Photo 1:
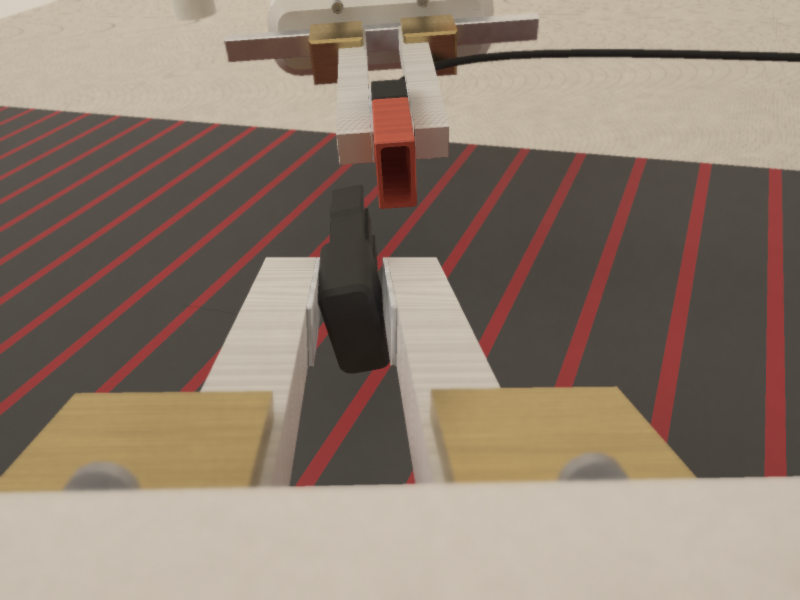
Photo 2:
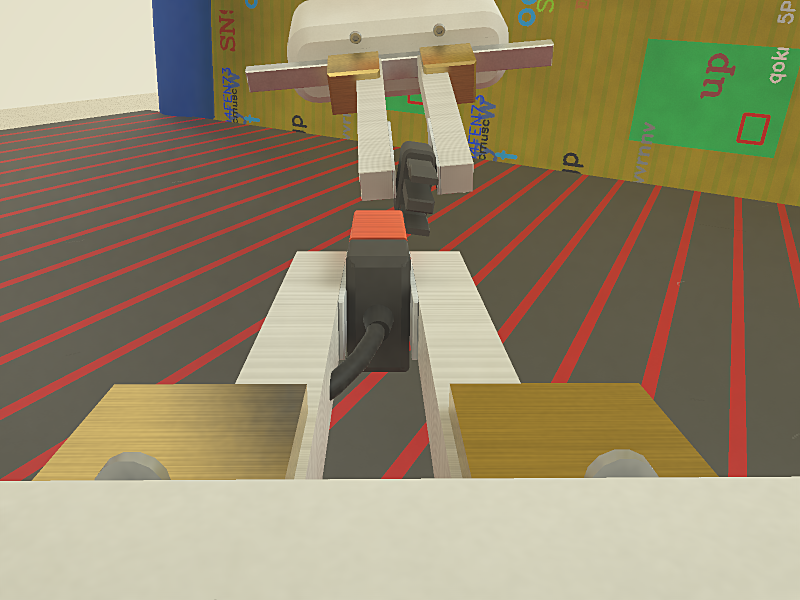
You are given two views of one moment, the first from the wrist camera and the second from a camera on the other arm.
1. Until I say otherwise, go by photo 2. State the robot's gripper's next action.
Tilt the grasped buckle's back end 3 degrees toward the bottom of the picture, pivoting on its tip. Twist it 8 degrees clockwise, as seen from its back end. Shift the grasped buckle 12 mm to the left and 6 mm toward the bottom of the picture. Then push it straight in.
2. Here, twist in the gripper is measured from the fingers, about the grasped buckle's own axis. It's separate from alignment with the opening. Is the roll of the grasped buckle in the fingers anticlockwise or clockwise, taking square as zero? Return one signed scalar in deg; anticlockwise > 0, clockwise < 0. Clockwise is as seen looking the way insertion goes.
13
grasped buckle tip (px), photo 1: [354, 216]
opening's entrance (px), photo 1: [396, 176]
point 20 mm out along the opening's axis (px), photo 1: [400, 216]
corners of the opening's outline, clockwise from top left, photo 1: [380, 147], [409, 145], [411, 203], [384, 205]
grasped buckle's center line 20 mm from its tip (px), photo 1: [354, 262]
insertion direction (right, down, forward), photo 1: [-0.05, -0.65, 0.76]
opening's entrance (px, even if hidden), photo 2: [378, 255]
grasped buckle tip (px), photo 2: [420, 206]
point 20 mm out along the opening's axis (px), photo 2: [378, 236]
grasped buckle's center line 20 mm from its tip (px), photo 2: [416, 190]
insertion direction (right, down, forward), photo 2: [0.02, 0.31, -0.95]
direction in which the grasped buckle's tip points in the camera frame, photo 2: [0.02, 0.36, -0.93]
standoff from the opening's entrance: 28 mm
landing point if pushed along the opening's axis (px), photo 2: [427, 228]
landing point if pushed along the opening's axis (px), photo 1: [353, 159]
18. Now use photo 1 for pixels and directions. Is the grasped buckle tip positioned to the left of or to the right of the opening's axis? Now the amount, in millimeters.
12 mm left
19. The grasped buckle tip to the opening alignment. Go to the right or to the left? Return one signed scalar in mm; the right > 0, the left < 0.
12
